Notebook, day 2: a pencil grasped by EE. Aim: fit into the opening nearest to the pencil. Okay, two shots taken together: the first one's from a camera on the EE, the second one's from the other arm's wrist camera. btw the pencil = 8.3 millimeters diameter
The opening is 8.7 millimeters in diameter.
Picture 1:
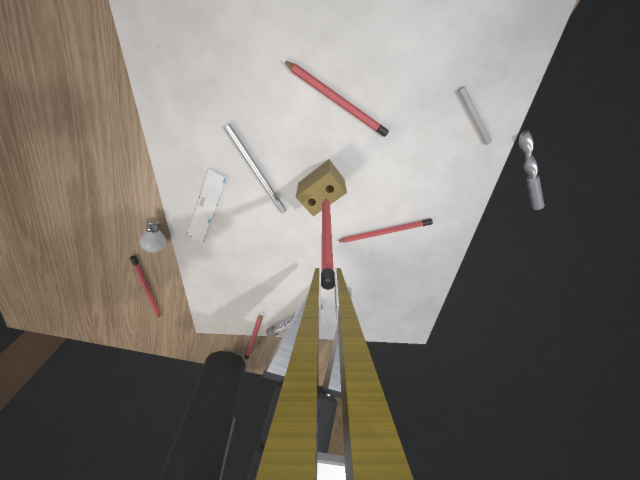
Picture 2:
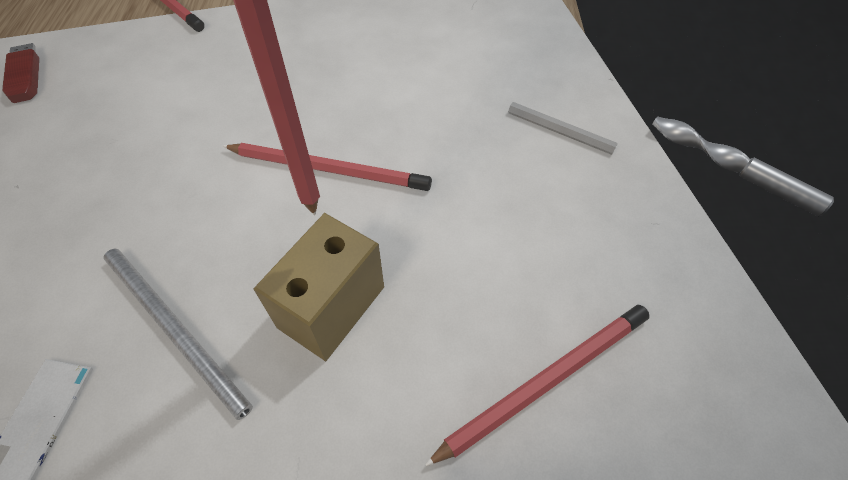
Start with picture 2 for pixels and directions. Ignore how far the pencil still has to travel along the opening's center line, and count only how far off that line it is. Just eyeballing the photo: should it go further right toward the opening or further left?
It should go further right.

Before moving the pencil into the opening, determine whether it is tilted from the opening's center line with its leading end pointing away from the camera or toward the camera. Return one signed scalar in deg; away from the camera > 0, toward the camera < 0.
0.0

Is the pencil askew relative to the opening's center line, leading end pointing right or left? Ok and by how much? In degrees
0.0 degrees

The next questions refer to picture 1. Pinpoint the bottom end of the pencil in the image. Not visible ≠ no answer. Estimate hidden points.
(325, 198)

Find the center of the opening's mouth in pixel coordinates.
(329, 189)

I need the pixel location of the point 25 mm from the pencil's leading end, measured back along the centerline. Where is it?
(326, 210)

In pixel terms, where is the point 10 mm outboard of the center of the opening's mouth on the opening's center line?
(330, 193)

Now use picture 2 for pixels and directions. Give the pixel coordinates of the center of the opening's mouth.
(334, 245)

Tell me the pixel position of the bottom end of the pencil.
(314, 214)

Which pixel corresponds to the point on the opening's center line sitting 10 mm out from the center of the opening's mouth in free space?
(331, 232)

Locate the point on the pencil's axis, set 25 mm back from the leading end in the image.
(301, 171)

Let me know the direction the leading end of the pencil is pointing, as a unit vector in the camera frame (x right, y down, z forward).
[0.00, 0.54, 0.84]

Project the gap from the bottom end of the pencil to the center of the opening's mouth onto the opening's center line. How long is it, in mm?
24 mm

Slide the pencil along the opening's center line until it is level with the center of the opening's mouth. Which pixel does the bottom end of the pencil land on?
(324, 247)

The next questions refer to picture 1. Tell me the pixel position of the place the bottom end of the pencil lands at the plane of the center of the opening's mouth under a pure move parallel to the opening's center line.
(325, 188)
